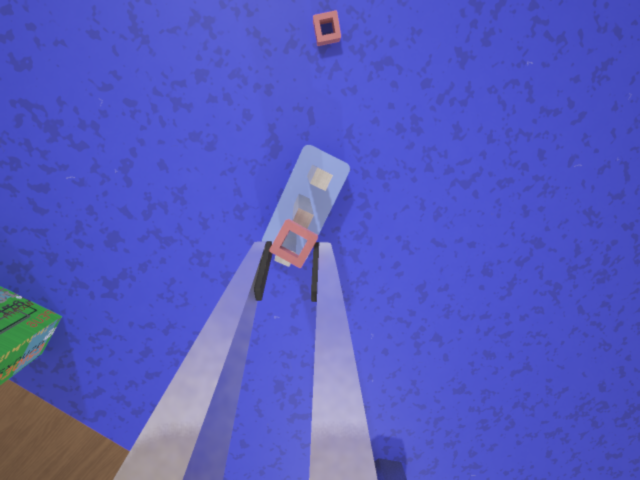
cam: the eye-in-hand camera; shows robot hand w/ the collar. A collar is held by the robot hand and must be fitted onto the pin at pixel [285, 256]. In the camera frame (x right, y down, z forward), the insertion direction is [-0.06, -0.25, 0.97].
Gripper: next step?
Tilt the collar's rear end 5° right and 8° farther from the camera, pivoting on its leading end. Roll it 4° counterclockwise, as seen from its rear end. Move the collar 3.7 mm left and 11.1 mm farther from the camera. Then slide it straight on.
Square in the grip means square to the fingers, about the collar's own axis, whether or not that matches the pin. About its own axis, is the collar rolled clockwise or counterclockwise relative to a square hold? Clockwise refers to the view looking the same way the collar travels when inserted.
Clockwise
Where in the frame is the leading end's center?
(295, 242)
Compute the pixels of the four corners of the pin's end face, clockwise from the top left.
(280, 246), (295, 252), (289, 266), (274, 260)
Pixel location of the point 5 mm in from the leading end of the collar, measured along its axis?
(293, 243)
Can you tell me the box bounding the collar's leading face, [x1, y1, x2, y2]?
[271, 218, 318, 265]
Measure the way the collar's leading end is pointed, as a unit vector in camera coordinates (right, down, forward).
[0.01, -0.11, 0.99]
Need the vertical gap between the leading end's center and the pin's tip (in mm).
13.1 mm
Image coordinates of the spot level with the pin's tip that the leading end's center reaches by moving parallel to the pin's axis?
(295, 234)
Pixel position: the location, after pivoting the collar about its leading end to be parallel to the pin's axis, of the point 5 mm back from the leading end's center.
(294, 245)
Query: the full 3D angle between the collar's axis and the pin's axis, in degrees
9°
